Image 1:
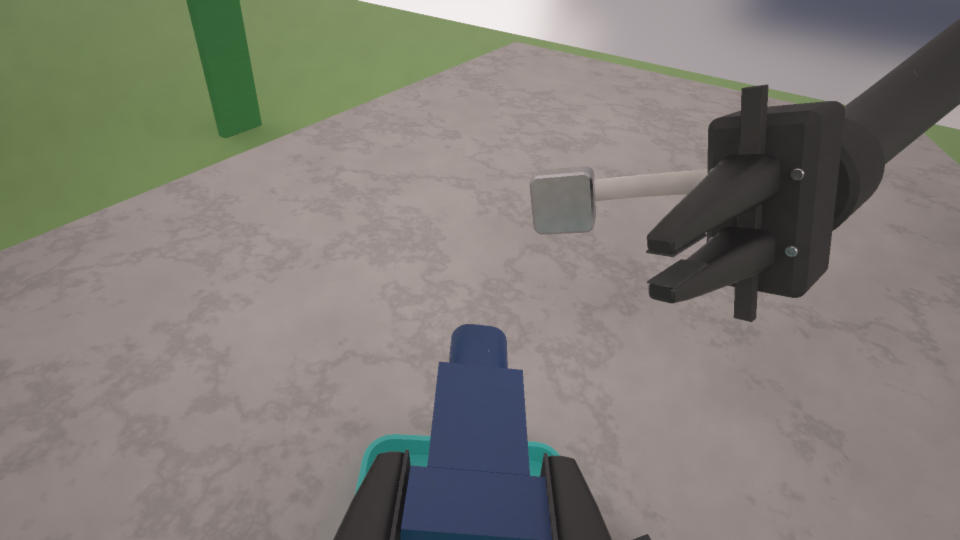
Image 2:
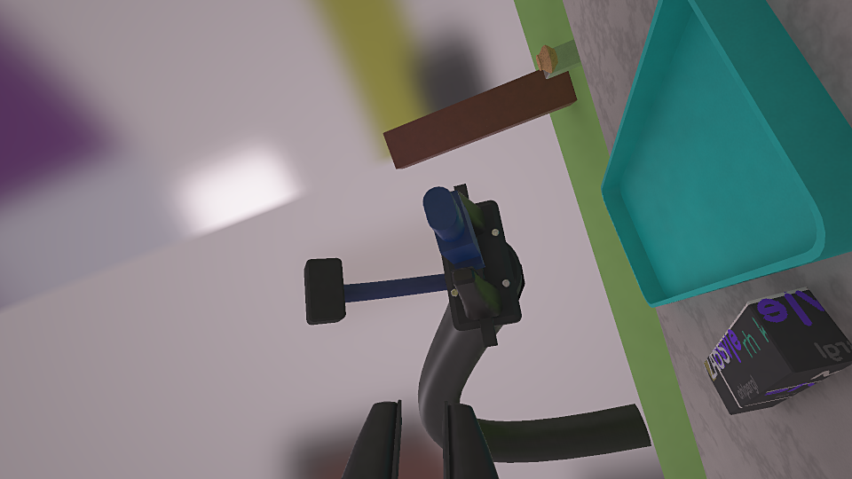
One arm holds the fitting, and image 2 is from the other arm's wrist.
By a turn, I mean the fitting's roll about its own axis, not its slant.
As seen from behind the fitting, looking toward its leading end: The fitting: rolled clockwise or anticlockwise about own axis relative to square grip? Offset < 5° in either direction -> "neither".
clockwise

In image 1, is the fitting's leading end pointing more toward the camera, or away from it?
away
